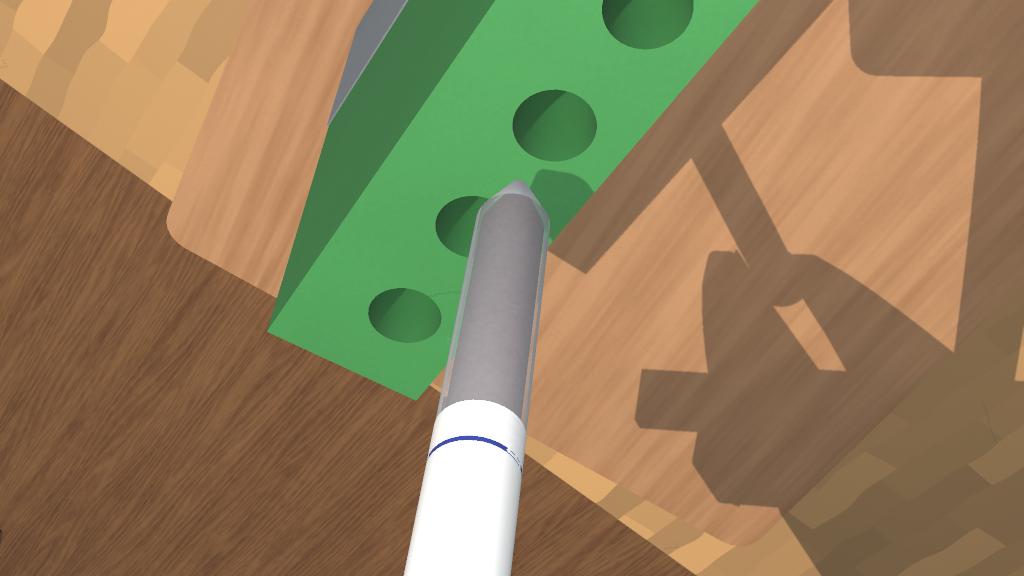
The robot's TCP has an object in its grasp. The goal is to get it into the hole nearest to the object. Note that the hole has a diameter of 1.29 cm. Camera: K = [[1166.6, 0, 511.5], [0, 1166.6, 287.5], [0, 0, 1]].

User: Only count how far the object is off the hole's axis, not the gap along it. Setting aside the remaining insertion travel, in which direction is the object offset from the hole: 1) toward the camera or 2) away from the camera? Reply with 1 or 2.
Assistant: 2
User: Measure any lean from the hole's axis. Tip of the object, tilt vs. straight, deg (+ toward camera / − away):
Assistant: -2°
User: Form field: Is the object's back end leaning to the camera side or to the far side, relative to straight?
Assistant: The back end leans 2° to the camera side.
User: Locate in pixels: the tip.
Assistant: (518, 187)
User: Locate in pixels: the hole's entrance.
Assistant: (554, 126)
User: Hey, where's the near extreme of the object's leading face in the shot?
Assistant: (519, 179)
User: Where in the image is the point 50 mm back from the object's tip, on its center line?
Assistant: (480, 429)
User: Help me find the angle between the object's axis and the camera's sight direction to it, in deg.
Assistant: 34 degrees
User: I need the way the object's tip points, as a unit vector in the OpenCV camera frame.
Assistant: [0.09, -0.62, 0.78]
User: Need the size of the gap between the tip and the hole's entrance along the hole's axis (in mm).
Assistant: 11 mm
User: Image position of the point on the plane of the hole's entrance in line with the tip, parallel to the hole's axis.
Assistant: (521, 146)
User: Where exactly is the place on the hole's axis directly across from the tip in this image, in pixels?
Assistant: (553, 166)
